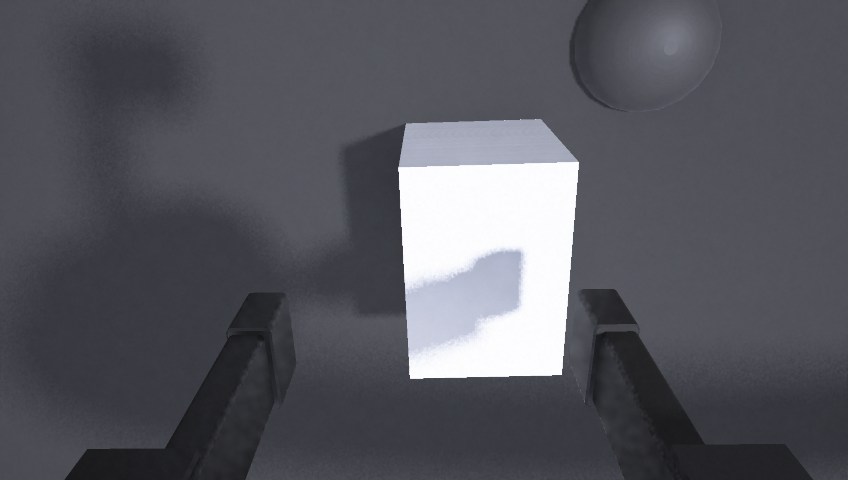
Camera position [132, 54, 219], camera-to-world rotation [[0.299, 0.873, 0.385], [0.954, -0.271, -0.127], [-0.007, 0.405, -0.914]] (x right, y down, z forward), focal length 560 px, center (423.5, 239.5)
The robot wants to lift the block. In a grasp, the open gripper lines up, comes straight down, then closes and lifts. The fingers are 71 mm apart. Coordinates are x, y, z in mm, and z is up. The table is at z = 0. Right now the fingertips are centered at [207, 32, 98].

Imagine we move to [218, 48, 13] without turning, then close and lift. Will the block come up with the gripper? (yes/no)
yes

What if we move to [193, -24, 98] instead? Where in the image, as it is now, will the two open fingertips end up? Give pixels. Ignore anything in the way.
[73, 341] and [348, 338]

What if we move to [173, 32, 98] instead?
[236, 214] and [543, 210]

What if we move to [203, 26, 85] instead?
[278, 298] and [537, 295]

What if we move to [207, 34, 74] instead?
[319, 282] and [561, 279]

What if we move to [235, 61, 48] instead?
[435, 296] and [639, 294]

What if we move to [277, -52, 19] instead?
[220, 405] and [377, 404]

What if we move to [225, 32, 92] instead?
[323, 372] and [580, 370]

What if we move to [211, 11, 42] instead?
[279, 267] and [480, 265]
